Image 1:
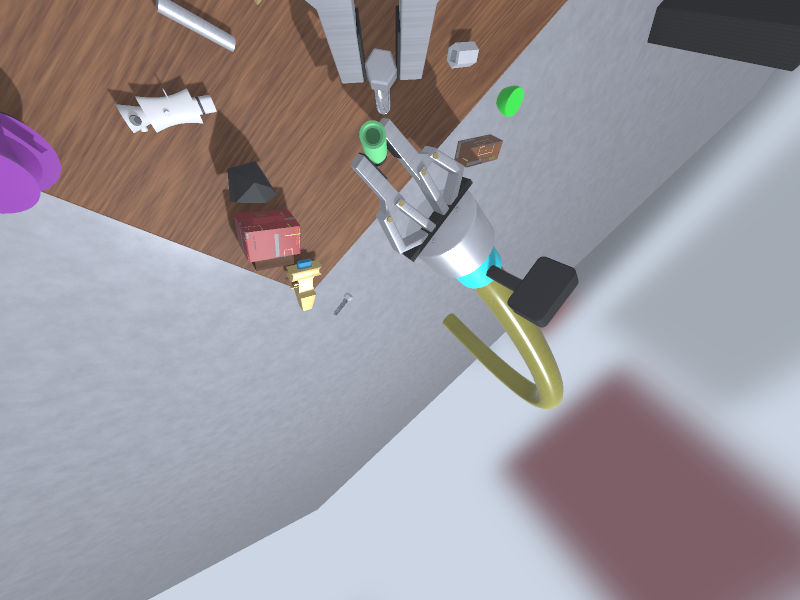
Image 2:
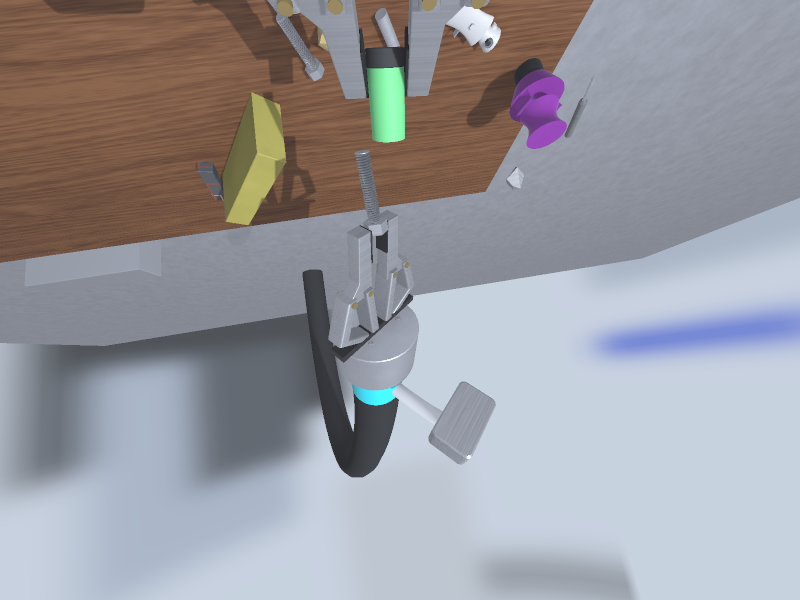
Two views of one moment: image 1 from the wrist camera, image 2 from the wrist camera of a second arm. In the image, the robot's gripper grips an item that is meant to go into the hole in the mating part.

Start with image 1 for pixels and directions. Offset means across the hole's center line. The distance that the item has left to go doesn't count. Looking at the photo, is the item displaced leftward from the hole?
No

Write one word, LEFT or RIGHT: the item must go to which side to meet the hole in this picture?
LEFT

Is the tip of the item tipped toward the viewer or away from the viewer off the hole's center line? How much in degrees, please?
7° away

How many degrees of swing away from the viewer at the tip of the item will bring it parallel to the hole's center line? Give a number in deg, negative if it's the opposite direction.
-7
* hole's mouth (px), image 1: (372, 134)

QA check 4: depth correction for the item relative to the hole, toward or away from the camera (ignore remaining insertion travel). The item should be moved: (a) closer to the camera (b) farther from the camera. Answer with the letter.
a
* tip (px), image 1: (383, 106)
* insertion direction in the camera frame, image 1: [-0.02, -0.16, 0.99]
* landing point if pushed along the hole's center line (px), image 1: (383, 112)
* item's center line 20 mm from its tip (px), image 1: (382, 91)
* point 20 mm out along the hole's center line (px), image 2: (390, 179)
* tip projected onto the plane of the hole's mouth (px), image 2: (360, 138)
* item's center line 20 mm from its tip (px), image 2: (369, 191)
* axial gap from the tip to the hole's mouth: 0.0061 m
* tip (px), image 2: (361, 151)
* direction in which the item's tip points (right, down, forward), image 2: [-0.12, -0.78, -0.62]
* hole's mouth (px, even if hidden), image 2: (388, 138)

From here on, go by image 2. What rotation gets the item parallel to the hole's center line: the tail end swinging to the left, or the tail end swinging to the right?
left

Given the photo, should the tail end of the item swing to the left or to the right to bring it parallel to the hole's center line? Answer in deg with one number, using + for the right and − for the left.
-5

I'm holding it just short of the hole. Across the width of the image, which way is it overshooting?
To the left.

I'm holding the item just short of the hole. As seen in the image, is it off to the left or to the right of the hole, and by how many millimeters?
To the left, 14.0 mm

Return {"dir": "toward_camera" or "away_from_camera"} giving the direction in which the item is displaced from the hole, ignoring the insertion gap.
{"dir": "away_from_camera"}
